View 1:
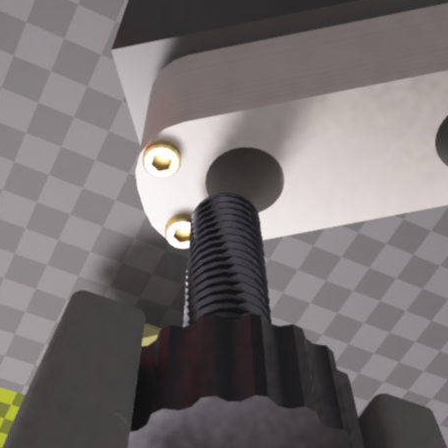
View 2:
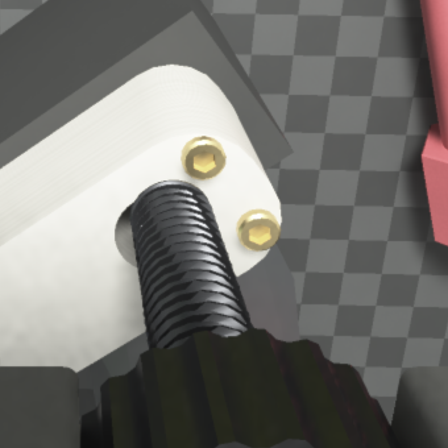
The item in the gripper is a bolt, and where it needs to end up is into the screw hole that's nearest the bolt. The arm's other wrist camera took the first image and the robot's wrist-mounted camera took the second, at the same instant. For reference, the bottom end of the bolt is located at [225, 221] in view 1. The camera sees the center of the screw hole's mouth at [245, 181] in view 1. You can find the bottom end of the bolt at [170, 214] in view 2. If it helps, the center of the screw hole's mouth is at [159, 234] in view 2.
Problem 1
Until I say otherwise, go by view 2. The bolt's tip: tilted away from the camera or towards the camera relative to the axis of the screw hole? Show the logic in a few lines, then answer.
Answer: Tip at [170, 214]
30 mm back along its center line: [206, 364]
If it were straight, that would be at [202, 357]
The difference has a component of 7.8 px away from the camera
At about 7.69 px/mm, that's 7.8 / 7.69 = 1.0 mm
Its back end leans asin(1.0 / 30) = 2° that way, so its tip points towards the camera
So: towards
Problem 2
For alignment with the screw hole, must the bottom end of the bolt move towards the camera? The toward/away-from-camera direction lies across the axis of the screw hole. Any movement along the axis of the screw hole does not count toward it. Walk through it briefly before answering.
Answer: View 2: tip at [170, 214], screw hole at [159, 234]
View 1: tip at [225, 221], screw hole at [245, 181]
Let g be the gap along the axis, d the offset away from view 2's camera, and s the offset to the right in view 2
s ≈ 2.2 mm
In view 2 it looks -2.4 mm out along the axis: 0.53 g + 0.85 d - 0.01 s = -2.4
In view 1 it looks 6.4 mm out along the axis: 0.51 g - 0.82 d - 0.25 s = 6.4
Solving: g = 4.6 mm, d = -5.6 mm
So: no
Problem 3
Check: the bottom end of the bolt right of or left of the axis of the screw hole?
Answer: right
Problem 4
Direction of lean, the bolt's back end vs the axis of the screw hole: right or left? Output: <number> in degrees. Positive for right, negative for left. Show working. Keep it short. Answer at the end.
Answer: Tip at [170, 214]
30 mm back along its center line: [206, 364]
If it were straight, that would be at [202, 357]
The difference has a component of 3.2 px right
At about 9.46 px/mm, that's 3.2 / 9.46 = 0.3 mm
Its back end leans asin(0.3 / 30) = 1° that way, so its tip points left
So: 1
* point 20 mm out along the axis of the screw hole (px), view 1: [250, 252]
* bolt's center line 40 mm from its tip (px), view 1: [229, 400]
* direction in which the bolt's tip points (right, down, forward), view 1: [-0.05, -0.44, 0.90]
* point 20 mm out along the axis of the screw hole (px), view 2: [174, 318]
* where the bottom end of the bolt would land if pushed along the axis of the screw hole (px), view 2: [167, 198]
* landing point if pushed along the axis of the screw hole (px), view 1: [224, 207]
